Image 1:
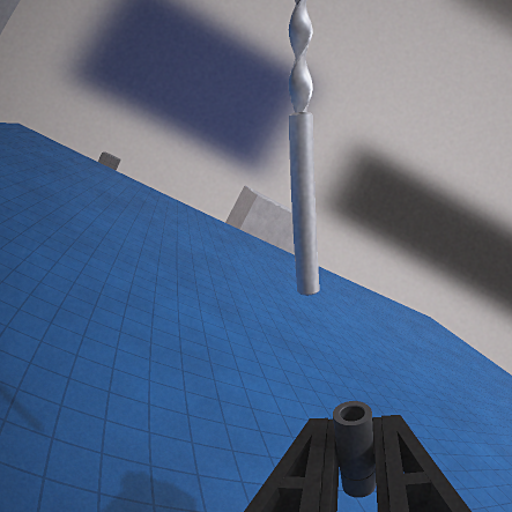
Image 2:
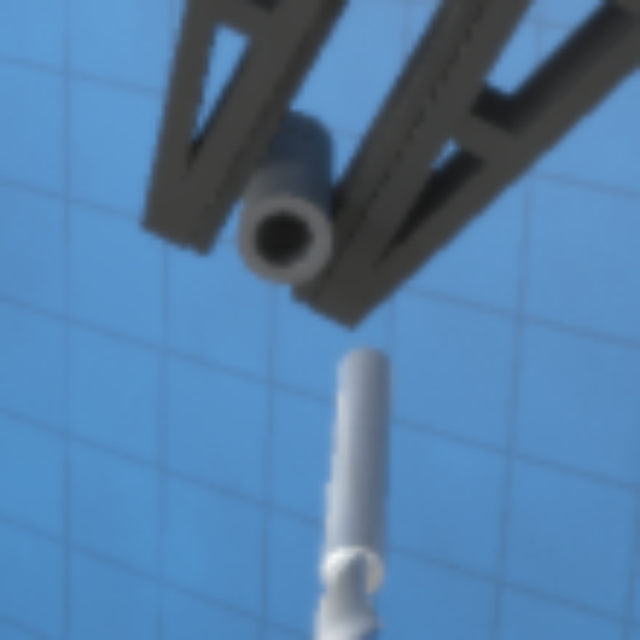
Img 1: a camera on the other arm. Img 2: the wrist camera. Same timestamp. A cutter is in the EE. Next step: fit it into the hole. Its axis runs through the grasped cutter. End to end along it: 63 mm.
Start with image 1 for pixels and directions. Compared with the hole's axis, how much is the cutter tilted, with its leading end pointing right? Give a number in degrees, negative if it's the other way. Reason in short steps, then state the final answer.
Leading end at [308, 292]
30 mm back along its center line: [300, 102]
If it were straight, that would be at [294, 102]
The difference has a component of 6.3 px right
At about 6.69 px/mm, that's 6.3 / 6.69 = 0.9 mm
Its back end leans asin(0.9 / 30) = 2° that way, so its leading end points left
So: -2
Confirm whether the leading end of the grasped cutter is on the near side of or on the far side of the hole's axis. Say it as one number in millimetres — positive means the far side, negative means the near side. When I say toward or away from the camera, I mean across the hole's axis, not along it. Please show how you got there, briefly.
Image 1: leading end at [308, 292], hole at [352, 412]
Image 2: leading end at [367, 368], hole at [283, 240]
Let g be the gap along the axis, d the offset away from image 1's camera, and s the offset to the right in image 1
s ≈ -5.7 mm
In image 1 it looks 19.7 mm out along the axis: 0.78 g + 0.63 d + 0.03 s = 19.7
In image 2 it looks 8.5 mm out along the axis: 0.37 g + 0.89 d - 0.26 s = 8.5
Solving: g = 28.8 mm, d = -4.1 mm
So: -4.1
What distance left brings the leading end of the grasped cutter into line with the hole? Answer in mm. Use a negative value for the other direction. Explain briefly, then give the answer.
Leading end at [308, 292], hole at [352, 412]
Gap along the axis ≈ 29.0 mm
Pushed straight in, it lands at [325, 428]
Its miss has a component of 28.3 px left
Scale that way ≈ 4.95 px/mm
Offset = 28.3 / 4.95 = 5.7 mm
So: -5.7
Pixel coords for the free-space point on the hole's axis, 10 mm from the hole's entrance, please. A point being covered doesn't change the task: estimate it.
[348, 373]
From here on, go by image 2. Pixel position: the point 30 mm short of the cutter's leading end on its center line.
[352, 592]
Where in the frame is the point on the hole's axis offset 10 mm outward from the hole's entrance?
[279, 286]
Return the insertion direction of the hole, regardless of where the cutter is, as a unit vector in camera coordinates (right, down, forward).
[0.00, -0.22, 0.98]
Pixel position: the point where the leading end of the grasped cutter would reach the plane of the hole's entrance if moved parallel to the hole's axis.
[364, 221]
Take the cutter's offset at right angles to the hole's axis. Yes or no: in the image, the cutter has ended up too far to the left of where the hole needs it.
No
